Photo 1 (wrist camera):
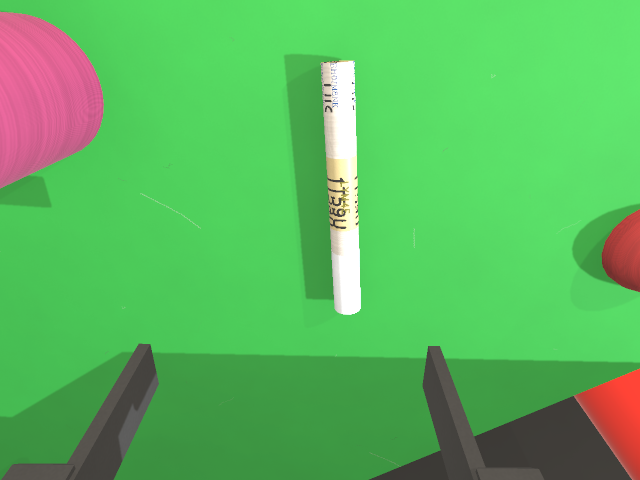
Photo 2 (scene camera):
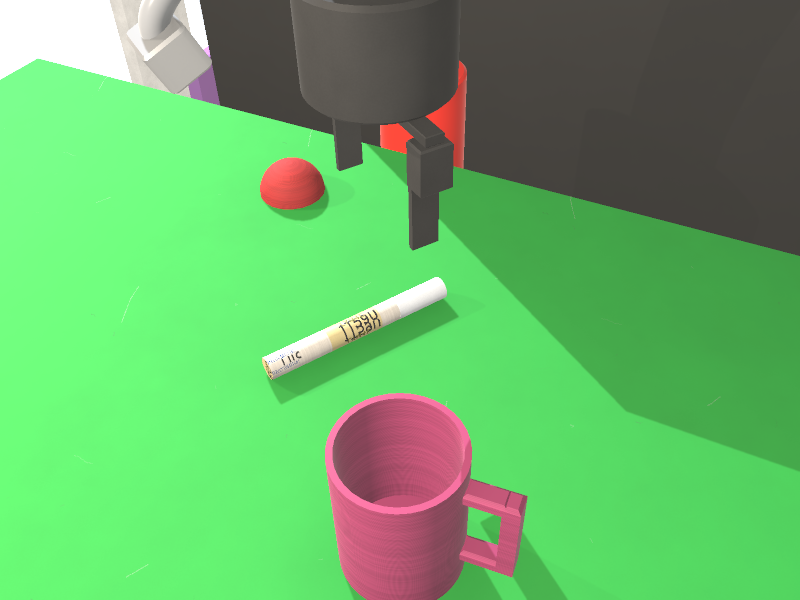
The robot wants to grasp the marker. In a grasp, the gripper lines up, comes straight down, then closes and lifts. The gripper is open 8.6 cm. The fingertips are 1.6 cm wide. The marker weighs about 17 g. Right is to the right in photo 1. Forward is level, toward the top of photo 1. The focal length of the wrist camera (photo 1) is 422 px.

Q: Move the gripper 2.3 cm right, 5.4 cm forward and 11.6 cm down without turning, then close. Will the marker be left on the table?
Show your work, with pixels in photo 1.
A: Open fingertips: [264, 123] and [432, 123]
Their height above the table: 0.5 cm
Way in: clear.
The fingers overlap it by 1.1 cm from their tips.
Width at the pads: 1.5 cm
Once gripped, the pads press on it head-on.
Weight: about 17 g
Center of mass: [343, 201], 4.1 cm horizontally from the middle of where it's gripped
The pads can hold that.
Answer: No
